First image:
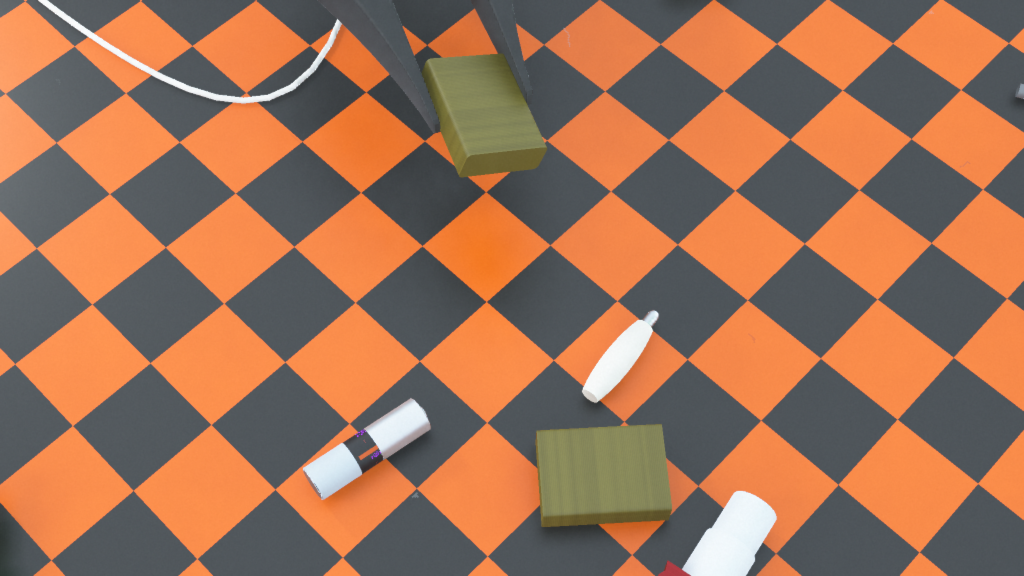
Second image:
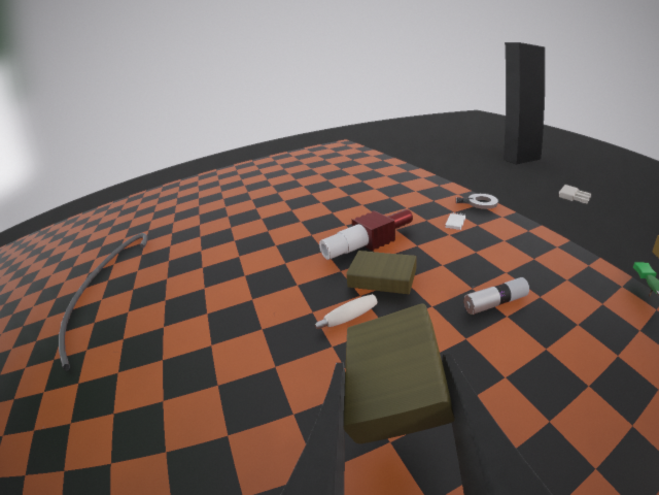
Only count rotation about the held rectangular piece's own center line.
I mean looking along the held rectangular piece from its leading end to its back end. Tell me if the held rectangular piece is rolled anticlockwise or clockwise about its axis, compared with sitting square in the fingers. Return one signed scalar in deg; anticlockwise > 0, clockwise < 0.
-18

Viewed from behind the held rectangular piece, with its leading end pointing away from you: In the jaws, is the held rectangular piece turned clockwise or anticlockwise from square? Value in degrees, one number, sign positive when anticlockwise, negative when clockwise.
18

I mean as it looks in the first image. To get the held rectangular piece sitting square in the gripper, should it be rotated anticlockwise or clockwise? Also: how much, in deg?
Anticlockwise, 18°
